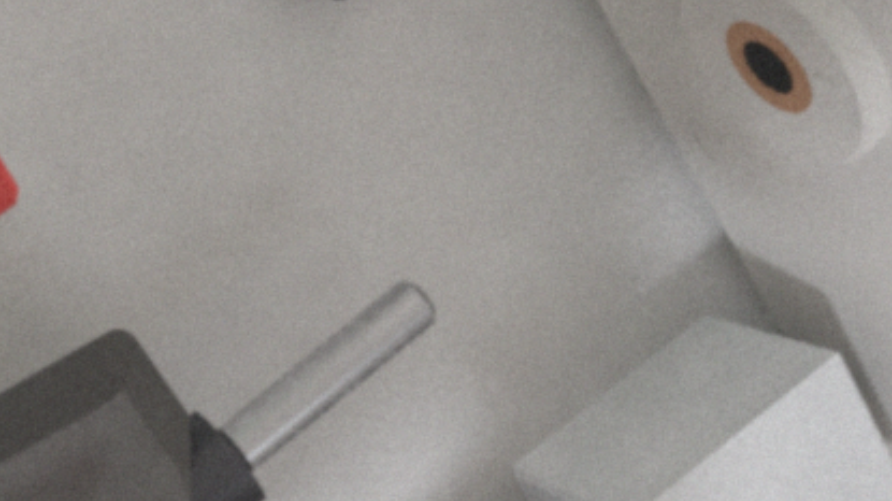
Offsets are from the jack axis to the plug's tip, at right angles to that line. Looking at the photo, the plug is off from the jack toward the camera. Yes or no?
No
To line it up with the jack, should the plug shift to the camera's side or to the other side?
the camera's side
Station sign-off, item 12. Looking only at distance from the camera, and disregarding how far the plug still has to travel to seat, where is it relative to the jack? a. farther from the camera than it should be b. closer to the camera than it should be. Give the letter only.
a
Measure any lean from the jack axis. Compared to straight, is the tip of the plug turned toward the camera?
Yes
